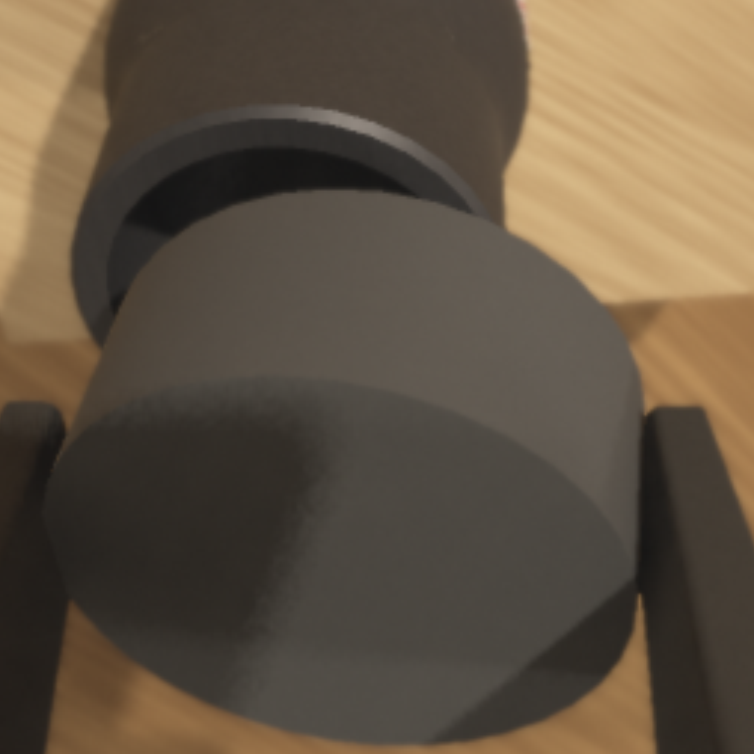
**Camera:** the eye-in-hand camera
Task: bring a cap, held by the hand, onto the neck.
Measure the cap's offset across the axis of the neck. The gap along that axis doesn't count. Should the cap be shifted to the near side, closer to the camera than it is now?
Yes

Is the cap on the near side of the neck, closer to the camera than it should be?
No

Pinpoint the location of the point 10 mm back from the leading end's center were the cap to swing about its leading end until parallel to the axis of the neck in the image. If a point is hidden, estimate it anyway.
(370, 503)

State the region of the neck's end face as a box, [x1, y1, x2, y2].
[78, 118, 500, 445]

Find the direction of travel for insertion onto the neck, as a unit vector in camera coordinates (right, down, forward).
[-0.01, -0.64, 0.77]

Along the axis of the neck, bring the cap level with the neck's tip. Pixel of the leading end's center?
(378, 317)

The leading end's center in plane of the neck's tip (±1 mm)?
No

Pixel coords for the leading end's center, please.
(374, 402)

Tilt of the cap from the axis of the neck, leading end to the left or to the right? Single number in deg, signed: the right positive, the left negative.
7

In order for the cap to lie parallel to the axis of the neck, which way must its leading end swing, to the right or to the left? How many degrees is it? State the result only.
7° left

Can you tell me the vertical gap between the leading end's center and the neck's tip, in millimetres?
9.7

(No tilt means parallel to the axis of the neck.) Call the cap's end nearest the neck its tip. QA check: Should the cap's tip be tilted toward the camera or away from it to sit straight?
The tip should be tilted 2° away from the camera.

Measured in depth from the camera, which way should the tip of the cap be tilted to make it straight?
Away from the camera

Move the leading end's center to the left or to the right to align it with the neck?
Left

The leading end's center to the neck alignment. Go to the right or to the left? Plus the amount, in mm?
7.5 mm left

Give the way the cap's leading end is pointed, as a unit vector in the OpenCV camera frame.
[0.11, -0.65, 0.75]

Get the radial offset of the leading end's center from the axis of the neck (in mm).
7.6
